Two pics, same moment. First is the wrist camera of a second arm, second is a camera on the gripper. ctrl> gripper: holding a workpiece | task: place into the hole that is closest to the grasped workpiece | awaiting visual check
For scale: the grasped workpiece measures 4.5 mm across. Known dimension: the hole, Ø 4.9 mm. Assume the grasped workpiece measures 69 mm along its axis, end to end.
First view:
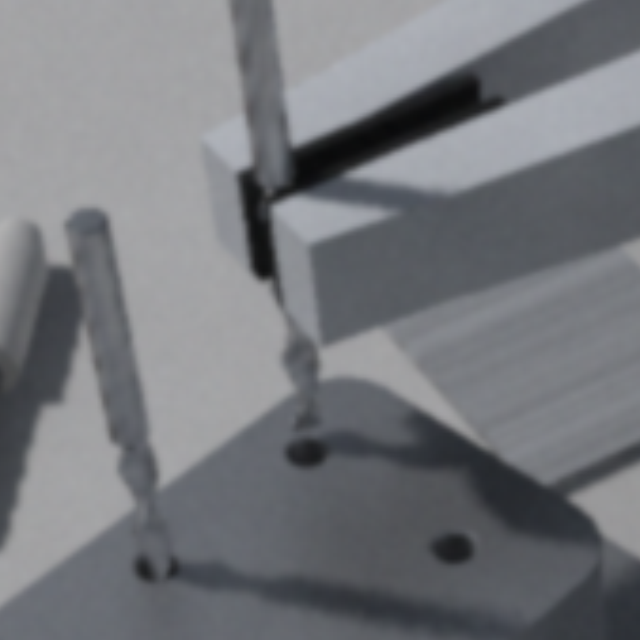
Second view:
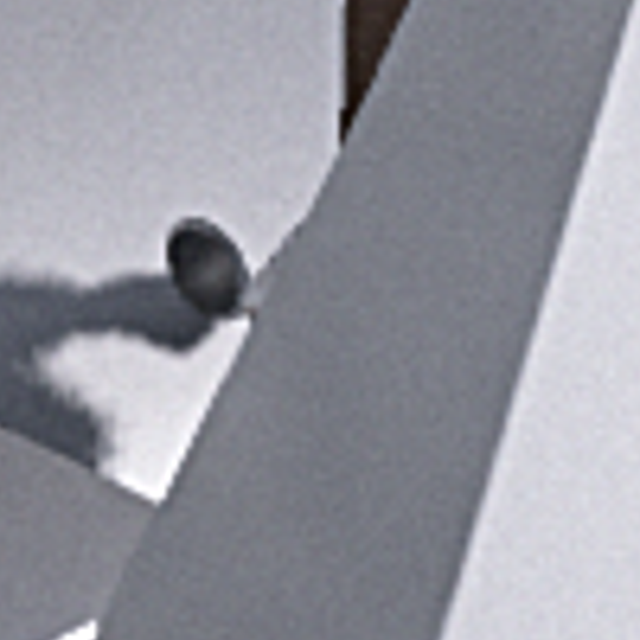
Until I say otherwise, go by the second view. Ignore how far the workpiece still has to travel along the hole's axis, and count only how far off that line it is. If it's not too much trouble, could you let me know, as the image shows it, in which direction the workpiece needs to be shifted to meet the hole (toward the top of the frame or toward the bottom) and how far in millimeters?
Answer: Toward the top of the frame, 2 mm

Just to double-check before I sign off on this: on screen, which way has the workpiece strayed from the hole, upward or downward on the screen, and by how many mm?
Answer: Downward, 2 mm
